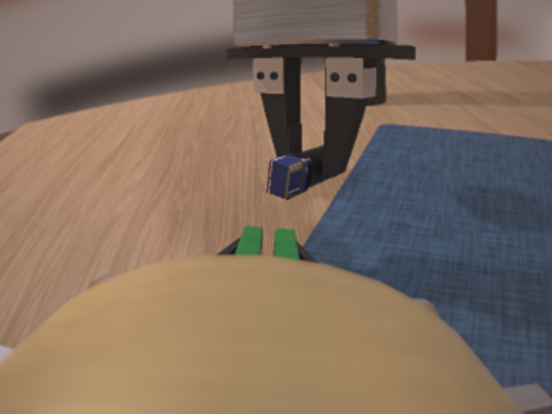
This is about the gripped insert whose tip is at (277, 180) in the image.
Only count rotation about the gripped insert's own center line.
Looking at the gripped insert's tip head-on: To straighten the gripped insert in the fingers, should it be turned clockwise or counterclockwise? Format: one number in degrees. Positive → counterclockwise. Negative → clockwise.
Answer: 7
